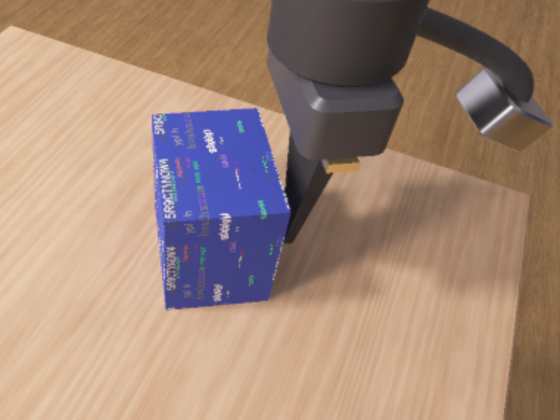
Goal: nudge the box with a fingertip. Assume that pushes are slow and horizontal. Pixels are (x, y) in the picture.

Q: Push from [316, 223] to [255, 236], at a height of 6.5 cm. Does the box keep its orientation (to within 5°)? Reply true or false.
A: false
